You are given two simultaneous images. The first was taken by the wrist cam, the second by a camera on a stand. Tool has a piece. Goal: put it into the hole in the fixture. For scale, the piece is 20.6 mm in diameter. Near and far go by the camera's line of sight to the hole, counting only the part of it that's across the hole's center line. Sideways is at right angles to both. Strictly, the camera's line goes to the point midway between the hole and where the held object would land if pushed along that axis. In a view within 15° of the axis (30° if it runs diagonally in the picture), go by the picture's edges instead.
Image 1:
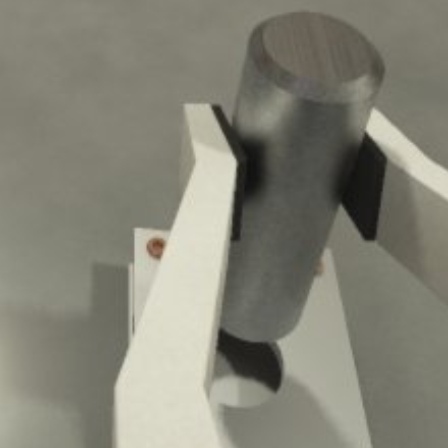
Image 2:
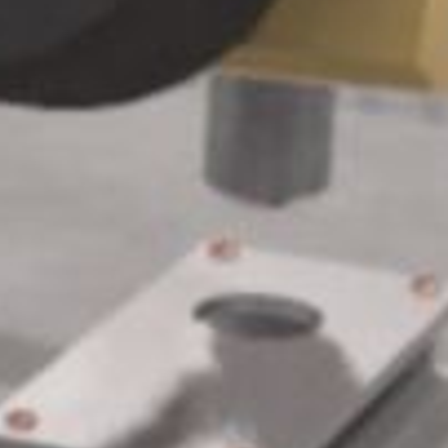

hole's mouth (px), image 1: (232, 356)
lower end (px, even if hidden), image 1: (248, 299)
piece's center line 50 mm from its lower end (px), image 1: (294, 128)
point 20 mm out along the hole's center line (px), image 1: (246, 303)
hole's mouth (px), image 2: (258, 315)
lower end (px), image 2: (266, 190)
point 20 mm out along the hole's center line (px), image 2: (265, 199)
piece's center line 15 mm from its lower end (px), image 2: (271, 101)
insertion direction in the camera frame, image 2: [-0.02, 0.92, 0.40]
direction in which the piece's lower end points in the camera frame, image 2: [-0.02, 0.92, 0.40]
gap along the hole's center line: 21 mm
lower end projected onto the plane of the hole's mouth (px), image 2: (258, 315)
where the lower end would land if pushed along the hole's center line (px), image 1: (232, 356)
